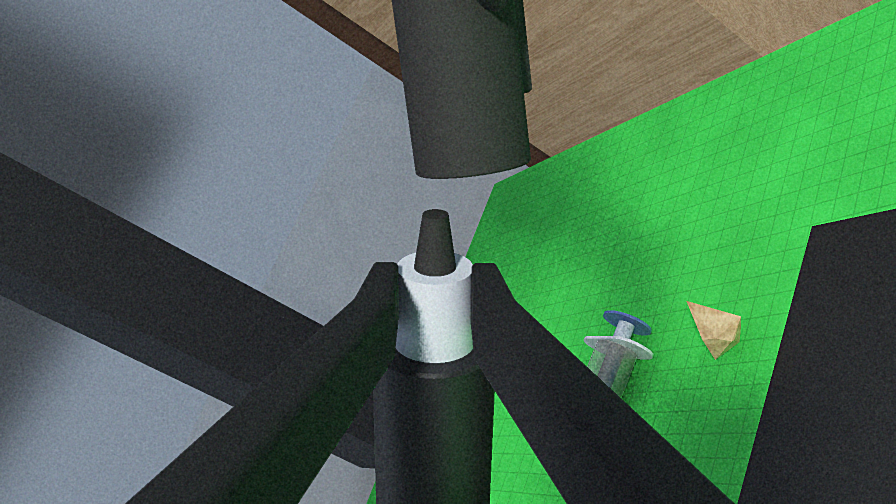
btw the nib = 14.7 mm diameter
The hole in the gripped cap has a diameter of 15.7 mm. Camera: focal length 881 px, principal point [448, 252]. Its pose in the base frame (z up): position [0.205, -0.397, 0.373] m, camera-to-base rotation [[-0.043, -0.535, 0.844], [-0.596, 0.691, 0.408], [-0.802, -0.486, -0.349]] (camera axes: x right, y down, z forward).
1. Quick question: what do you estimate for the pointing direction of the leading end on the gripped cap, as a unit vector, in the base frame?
[-0.32, 0.69, -0.65]

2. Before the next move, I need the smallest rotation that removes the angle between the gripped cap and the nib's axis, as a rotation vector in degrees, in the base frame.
[8, -6, -10]

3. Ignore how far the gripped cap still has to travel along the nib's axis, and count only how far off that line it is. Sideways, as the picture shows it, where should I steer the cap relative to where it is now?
Further left

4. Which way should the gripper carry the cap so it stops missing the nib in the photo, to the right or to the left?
It should carry it to the left.

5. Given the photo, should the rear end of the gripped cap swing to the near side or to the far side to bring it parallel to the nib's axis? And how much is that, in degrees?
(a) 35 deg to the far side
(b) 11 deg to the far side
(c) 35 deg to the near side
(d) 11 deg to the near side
d

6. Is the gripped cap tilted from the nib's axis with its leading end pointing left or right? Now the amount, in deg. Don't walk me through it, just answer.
8 deg right

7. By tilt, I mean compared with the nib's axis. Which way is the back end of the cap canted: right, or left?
It's canted left.
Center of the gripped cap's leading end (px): [473, 167]
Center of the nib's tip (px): [435, 214]
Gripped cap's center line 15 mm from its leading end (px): [462, 75]
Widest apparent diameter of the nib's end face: 26 px
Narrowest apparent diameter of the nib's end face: 10 px
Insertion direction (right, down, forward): [-0.01, 0.90, 0.43]
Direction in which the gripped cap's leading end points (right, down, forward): [0.13, 0.96, 0.24]
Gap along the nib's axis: 8.3 mm
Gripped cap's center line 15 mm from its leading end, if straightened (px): [475, 77]
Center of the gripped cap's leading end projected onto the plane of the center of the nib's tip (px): [472, 213]
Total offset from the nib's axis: 6.2 mm
